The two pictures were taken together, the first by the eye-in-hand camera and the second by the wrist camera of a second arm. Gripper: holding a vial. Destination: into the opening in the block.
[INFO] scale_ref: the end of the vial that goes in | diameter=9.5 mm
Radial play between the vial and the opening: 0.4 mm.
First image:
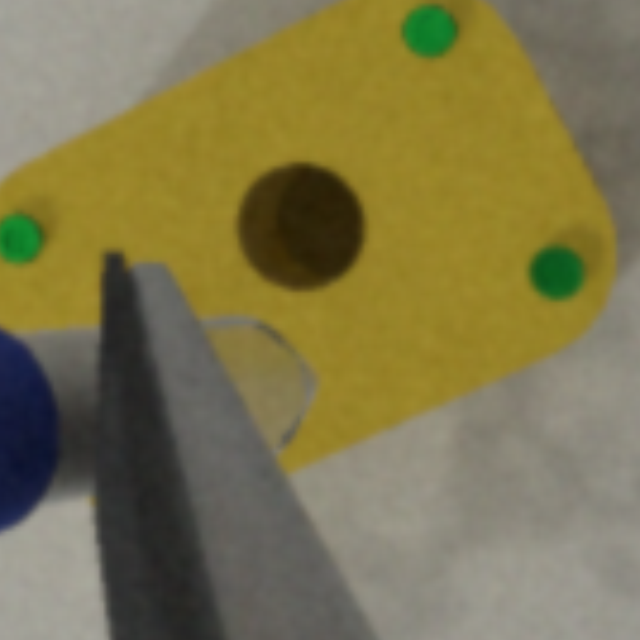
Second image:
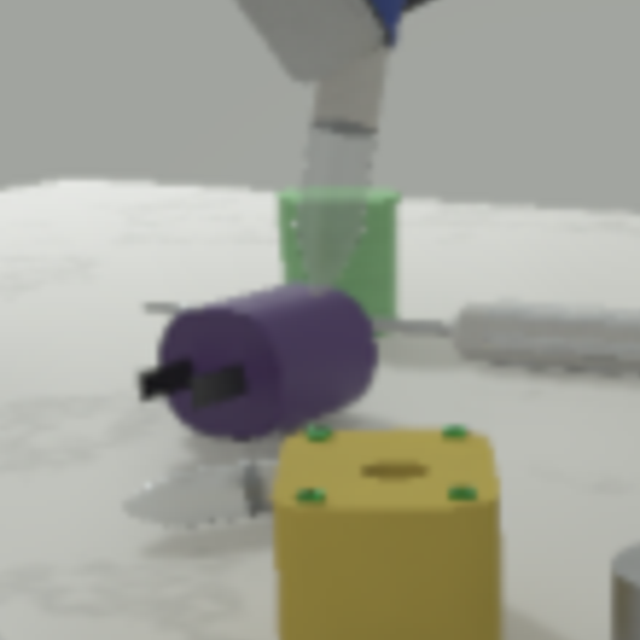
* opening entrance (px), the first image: x=300, y=226
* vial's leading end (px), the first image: x=303, y=381
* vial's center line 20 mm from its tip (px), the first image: x=141, y=403
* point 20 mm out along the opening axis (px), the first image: x=260, y=235
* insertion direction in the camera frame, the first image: [0.31, 0.05, 0.95]
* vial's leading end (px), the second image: x=319, y=292
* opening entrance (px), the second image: x=395, y=470
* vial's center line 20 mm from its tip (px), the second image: x=339, y=153
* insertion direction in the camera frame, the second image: [-0.01, 0.95, 0.30]
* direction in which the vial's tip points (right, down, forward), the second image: [-0.14, 0.99, -0.02]
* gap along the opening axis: 26 mm
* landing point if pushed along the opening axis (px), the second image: x=325, y=470
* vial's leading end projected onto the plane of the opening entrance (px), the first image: x=349, y=347
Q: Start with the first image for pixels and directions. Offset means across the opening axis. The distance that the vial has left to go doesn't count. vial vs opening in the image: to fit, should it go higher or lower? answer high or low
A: high
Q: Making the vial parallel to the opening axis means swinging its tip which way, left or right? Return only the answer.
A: left
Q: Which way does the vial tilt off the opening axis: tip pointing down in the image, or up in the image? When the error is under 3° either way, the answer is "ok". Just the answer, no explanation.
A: ok
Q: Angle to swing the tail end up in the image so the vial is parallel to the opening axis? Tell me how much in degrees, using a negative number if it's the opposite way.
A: -1
